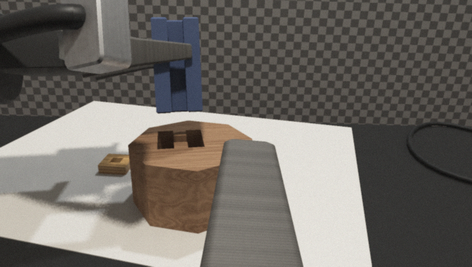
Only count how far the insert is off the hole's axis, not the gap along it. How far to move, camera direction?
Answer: 6.2 mm toward the camera.
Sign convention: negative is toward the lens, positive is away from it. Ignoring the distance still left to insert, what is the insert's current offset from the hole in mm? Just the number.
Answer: 6.2
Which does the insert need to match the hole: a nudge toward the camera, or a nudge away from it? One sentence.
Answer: It needs a nudge toward the camera.
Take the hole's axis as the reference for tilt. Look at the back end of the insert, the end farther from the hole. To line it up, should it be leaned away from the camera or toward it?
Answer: Toward it
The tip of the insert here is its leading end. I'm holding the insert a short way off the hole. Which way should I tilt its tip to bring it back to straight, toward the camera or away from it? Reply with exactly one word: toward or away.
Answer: away
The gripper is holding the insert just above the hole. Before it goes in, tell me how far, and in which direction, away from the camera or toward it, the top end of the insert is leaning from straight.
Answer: 16.6 degrees, away from the camera
